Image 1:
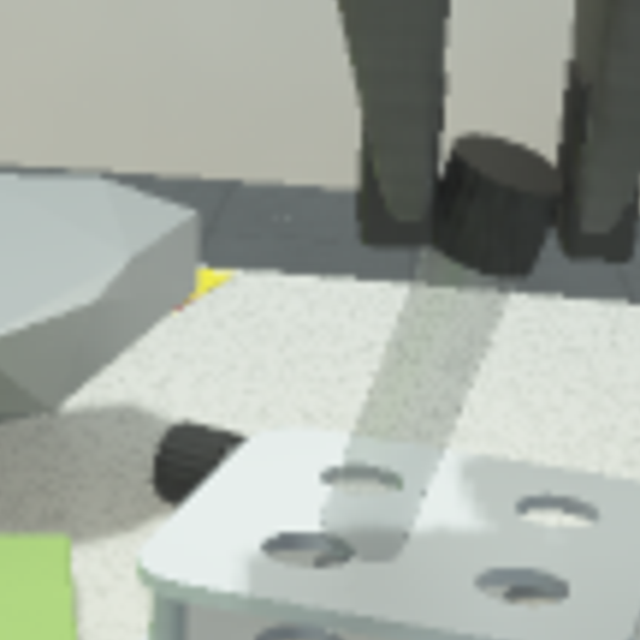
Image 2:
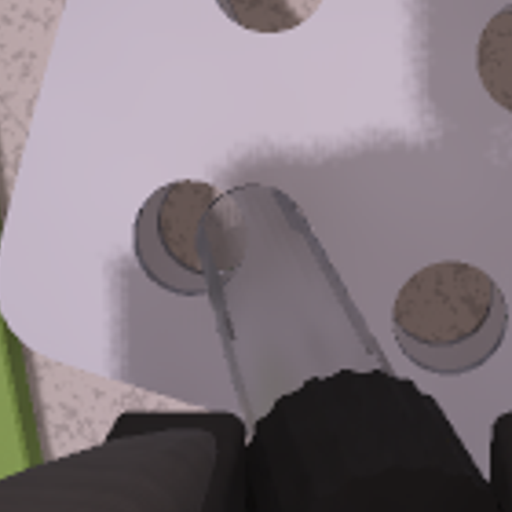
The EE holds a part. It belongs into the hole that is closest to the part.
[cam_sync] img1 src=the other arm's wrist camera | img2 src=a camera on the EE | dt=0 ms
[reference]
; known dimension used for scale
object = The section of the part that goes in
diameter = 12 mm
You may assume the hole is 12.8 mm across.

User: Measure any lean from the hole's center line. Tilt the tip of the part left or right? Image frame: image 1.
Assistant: Right
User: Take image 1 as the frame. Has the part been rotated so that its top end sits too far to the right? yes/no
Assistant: yes
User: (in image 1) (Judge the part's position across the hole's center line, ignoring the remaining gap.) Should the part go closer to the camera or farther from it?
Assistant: Closer
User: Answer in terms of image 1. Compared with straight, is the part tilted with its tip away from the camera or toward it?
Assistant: It's tilted with its tip away from the camera.
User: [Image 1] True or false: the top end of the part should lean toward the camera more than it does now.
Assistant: False
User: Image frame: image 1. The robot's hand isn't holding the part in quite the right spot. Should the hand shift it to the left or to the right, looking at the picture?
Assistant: It should shift it to the left.
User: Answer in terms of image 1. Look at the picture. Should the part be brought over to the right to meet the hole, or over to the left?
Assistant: left
